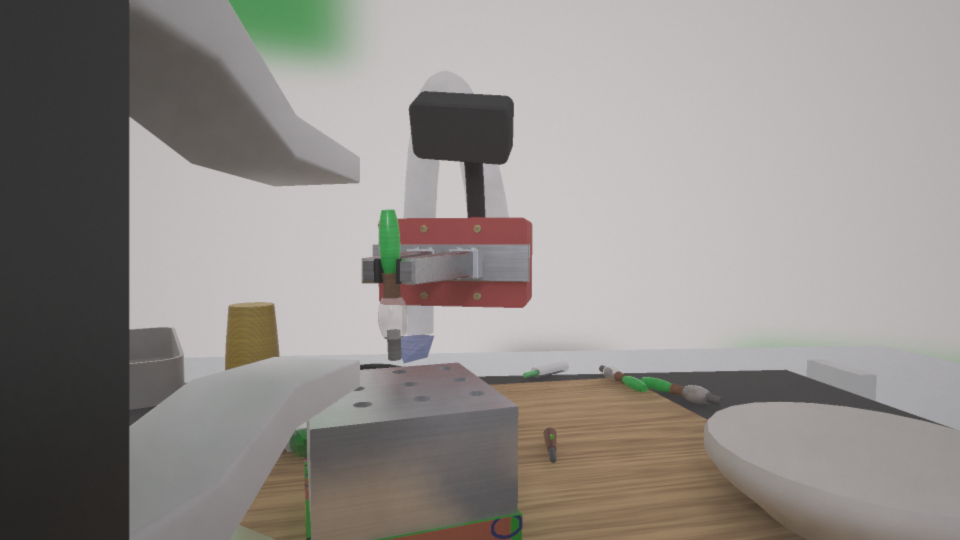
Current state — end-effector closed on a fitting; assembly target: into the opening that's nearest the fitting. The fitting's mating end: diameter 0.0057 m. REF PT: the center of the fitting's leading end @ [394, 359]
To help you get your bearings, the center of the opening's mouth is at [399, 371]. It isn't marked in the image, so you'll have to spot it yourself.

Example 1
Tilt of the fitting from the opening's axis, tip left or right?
Right

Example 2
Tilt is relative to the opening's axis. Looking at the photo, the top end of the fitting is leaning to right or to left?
left

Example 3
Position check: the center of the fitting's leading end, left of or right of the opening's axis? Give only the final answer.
Left

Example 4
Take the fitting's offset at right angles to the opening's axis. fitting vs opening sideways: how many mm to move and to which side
2.0 mm, right

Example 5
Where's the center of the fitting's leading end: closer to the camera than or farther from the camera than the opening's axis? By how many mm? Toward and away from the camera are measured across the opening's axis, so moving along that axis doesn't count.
Closer, 1.8 mm

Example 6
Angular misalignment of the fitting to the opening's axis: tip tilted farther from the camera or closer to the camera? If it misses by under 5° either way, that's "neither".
neither

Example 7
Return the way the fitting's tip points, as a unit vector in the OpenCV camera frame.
[0.03, 1.00, 0.08]

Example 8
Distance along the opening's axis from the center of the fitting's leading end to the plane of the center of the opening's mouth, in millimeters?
5.9 mm

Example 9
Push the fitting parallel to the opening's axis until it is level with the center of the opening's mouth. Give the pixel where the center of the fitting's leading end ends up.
[395, 373]
